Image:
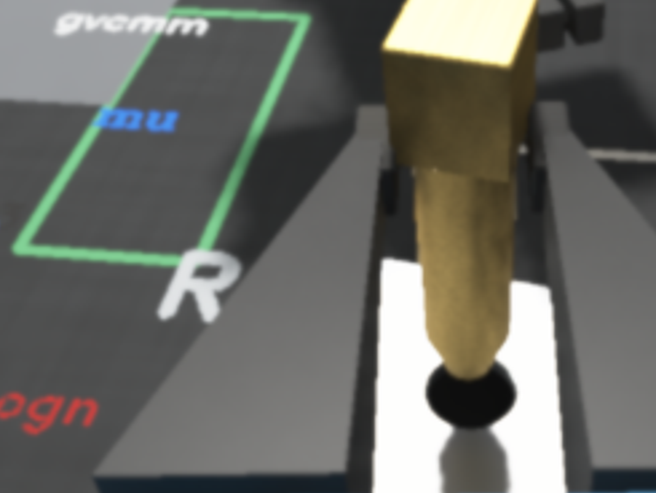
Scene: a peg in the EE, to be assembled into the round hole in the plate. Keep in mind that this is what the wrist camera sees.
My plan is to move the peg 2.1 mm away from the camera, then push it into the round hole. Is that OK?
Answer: Yes. It's already straight, so go ahead.

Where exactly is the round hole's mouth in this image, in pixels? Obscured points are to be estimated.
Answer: (471,389)

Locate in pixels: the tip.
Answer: (468,360)

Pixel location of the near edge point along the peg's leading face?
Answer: (468,378)

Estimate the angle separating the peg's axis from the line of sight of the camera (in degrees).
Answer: 38.2 degrees

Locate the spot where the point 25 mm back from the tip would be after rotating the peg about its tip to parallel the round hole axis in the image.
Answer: (465,269)

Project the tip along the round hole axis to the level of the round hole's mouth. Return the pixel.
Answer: (469,398)
